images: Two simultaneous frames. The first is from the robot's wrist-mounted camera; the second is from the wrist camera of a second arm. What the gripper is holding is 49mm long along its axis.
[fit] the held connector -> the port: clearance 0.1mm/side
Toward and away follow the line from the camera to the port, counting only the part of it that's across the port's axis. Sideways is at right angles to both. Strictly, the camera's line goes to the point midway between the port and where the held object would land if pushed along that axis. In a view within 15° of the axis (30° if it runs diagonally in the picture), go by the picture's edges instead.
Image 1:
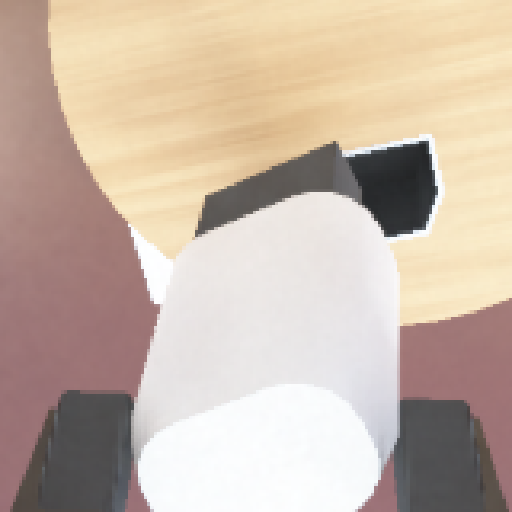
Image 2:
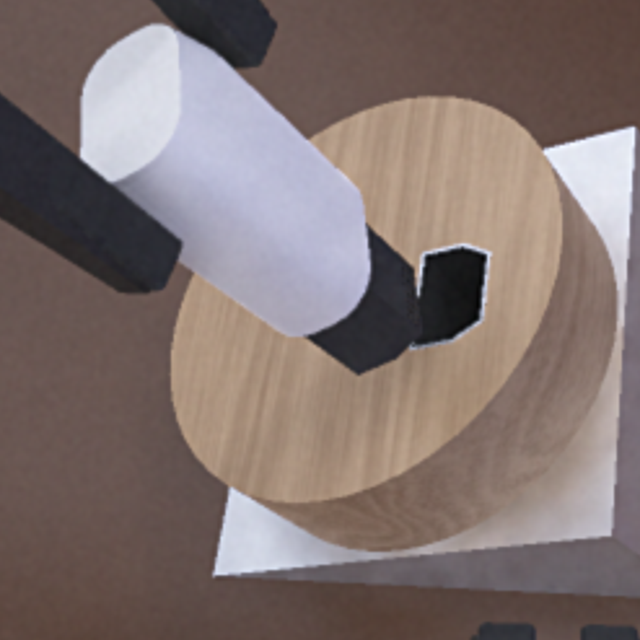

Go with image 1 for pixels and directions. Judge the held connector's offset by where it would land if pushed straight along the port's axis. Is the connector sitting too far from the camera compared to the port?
No
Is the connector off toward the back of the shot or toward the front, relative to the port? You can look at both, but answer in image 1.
Toward the front
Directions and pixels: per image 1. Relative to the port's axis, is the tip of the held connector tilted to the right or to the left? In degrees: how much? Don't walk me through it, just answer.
3 degrees right
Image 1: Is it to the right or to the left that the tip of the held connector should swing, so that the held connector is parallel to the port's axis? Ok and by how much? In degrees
3 degrees left
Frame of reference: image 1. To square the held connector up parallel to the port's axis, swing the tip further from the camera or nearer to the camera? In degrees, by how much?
0 degrees
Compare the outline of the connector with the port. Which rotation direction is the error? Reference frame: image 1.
Counterclockwise
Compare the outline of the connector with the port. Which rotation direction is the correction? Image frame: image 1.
Clockwise
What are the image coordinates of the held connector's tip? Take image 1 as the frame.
(292, 209)
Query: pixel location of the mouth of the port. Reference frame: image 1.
(368, 197)
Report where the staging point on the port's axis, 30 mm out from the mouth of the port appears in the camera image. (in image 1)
(381, 326)
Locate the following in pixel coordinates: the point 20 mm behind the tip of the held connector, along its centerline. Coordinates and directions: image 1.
(280, 297)
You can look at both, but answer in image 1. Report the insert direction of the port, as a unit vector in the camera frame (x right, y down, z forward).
[0.02, -0.45, 0.89]
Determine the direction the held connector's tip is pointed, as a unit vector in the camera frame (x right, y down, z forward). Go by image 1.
[0.08, -0.46, 0.88]
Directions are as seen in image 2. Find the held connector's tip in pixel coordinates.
(386, 315)
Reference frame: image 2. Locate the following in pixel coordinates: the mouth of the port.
(450, 293)
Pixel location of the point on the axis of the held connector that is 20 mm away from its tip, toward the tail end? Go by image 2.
(298, 242)
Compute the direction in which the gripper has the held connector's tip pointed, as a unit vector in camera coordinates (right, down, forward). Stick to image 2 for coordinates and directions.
[0.44, 0.31, 0.84]
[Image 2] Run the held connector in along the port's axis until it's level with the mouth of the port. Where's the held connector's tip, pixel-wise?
(418, 345)
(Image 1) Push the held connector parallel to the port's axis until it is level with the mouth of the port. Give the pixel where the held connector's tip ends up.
(292, 176)
